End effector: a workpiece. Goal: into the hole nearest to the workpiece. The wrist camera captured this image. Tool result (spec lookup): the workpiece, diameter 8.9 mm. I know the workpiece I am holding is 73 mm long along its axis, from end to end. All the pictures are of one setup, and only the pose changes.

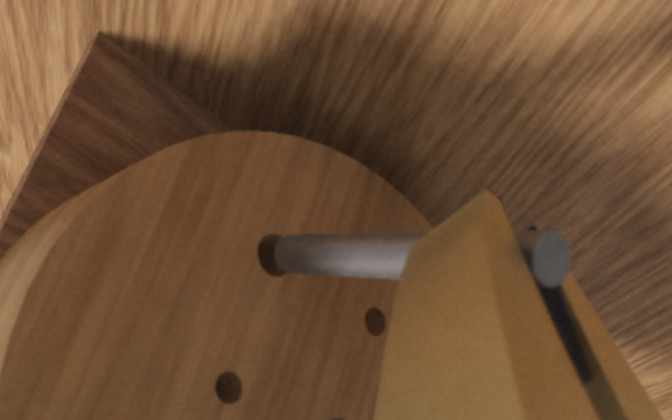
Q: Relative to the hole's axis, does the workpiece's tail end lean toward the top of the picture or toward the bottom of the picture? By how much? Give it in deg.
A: Down, 9.6°

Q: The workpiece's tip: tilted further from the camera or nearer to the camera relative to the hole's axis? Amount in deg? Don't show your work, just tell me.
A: Further, 7.3°

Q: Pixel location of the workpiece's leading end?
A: (290, 254)

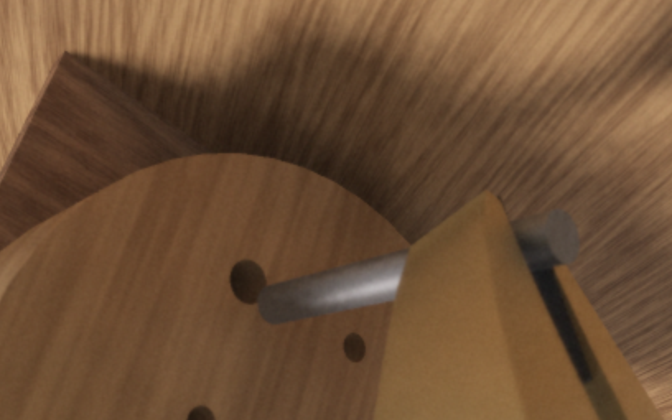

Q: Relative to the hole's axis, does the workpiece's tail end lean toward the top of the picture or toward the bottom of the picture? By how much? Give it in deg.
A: Down, 0.3°

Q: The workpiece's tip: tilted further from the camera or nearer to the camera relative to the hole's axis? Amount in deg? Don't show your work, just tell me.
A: Nearer, 1.1°

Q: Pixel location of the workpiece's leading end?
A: (273, 304)

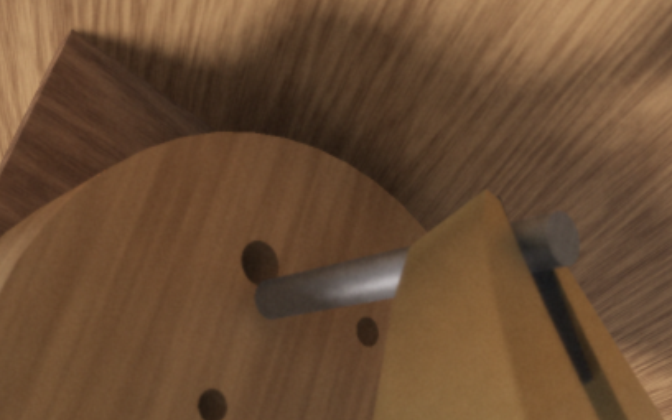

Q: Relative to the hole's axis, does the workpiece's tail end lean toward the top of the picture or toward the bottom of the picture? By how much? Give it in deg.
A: Down, 1.5°

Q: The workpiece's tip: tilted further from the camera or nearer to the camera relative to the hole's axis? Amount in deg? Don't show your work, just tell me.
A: Nearer, 1.6°

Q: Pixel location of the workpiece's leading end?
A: (270, 299)

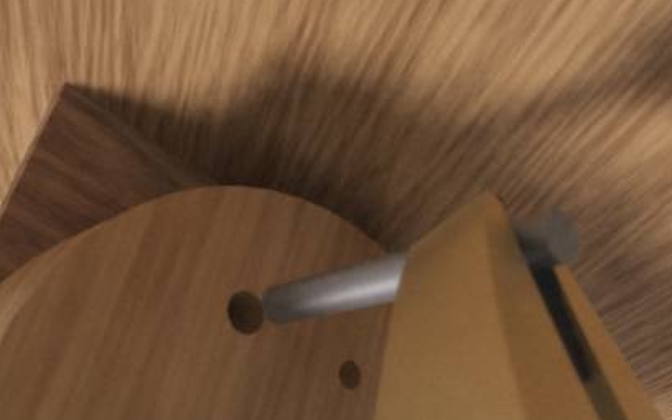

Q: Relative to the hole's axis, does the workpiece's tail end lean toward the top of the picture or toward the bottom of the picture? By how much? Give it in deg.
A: 0.0°

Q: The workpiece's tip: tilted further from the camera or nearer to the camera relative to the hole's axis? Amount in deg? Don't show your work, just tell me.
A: 0.0°

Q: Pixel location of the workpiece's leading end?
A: (277, 305)

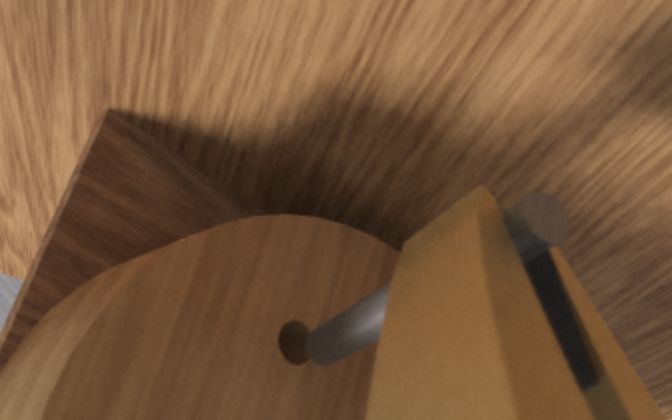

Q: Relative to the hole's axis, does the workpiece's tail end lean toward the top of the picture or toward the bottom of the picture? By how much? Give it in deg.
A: Up, 11.1°

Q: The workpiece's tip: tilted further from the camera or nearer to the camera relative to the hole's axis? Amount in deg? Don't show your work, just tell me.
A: Further, 9.4°

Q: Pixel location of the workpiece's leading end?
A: (322, 347)
